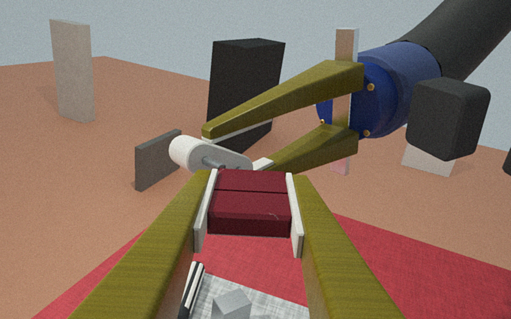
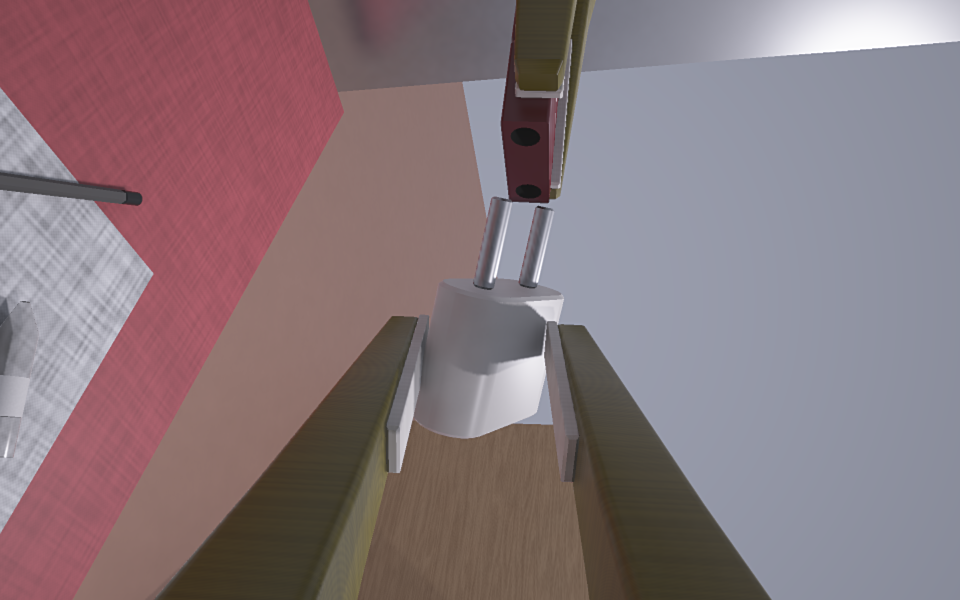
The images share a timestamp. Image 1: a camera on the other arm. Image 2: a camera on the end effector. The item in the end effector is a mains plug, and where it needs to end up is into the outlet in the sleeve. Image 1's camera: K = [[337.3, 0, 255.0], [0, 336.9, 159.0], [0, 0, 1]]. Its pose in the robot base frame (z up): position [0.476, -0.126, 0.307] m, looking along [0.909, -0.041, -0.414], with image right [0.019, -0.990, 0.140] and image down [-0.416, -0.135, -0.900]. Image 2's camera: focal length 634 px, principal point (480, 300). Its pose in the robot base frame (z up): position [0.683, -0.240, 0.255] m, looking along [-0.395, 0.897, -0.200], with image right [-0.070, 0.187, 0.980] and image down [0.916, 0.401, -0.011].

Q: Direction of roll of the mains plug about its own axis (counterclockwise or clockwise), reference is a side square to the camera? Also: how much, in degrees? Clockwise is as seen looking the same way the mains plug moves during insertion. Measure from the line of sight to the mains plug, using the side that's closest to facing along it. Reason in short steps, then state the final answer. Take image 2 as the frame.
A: Across its tip, its midline runs from (516, 201) to (533, 204)
Square to the camera, that would run from (515, 200) to (535, 205)
So it's rolled about 29° counterclockwise
Answer: Counterclockwise, 29°
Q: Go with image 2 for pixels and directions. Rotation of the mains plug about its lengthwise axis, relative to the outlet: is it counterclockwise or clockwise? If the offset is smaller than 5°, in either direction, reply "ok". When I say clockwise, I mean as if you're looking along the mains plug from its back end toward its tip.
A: Counterclockwise
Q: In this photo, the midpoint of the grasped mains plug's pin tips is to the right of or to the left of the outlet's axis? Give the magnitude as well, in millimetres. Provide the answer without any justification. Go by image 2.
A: Right, 0.5 mm
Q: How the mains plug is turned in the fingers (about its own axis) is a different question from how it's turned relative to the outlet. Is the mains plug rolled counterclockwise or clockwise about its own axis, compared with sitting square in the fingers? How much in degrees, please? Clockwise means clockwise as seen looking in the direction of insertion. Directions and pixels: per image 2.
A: Counterclockwise, 32°
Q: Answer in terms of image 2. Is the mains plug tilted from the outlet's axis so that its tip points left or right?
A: Right
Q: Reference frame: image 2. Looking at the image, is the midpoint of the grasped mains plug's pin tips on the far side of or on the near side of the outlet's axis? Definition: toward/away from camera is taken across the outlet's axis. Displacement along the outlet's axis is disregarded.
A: Far side
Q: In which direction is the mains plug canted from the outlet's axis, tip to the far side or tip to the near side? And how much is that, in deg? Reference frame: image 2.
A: Near side, 32°
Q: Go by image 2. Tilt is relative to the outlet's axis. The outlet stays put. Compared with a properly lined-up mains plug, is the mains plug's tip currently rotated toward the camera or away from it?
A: The tip is rotated 32° toward the camera.
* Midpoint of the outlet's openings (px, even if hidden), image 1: (251, 179)
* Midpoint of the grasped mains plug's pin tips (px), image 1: (239, 173)
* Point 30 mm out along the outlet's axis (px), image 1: (252, 154)
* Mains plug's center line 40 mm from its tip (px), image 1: (205, 157)
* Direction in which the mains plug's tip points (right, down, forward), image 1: [0.51, 0.19, -0.84]
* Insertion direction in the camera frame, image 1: [-0.01, 0.37, -0.93]
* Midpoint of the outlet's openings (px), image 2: (527, 166)
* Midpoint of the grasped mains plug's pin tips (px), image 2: (525, 202)
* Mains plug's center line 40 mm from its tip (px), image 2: (485, 381)
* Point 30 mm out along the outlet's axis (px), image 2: (512, 299)
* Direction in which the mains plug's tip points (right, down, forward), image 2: [0.21, -0.96, -0.17]
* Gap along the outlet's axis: 5.5 mm
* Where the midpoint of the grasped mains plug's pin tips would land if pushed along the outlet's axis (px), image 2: (527, 180)
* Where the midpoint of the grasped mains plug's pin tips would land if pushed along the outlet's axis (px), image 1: (239, 179)
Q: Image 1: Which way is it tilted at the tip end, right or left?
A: right
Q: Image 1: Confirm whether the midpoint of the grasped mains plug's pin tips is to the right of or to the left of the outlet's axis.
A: Left
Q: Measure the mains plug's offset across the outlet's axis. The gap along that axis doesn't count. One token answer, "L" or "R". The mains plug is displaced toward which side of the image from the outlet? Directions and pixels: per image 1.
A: L
